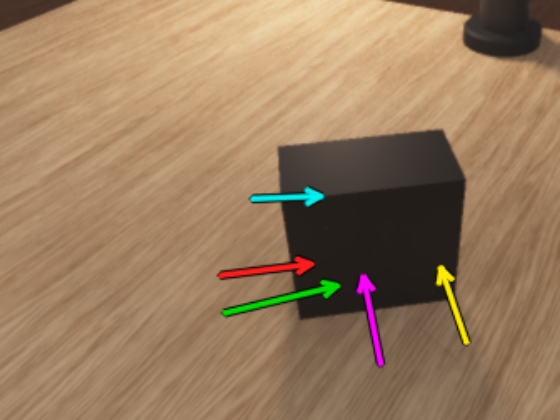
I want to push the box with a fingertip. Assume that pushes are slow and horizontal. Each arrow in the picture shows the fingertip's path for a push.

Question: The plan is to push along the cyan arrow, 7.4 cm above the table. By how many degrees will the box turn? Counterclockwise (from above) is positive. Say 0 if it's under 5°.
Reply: 0
